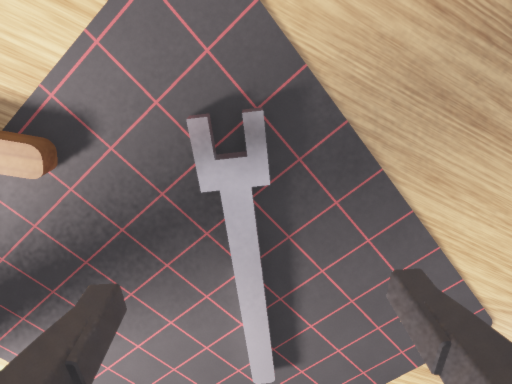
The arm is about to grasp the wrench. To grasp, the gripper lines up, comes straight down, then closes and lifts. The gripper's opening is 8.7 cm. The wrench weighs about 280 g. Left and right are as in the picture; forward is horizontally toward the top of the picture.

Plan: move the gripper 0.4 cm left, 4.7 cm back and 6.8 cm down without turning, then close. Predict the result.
It's held firmly, and lifts cleanly.

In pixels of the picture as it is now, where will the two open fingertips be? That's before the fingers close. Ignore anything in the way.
(175, 272) and (318, 265)

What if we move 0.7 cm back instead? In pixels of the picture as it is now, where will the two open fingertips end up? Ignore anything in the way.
(128, 313) and (383, 300)
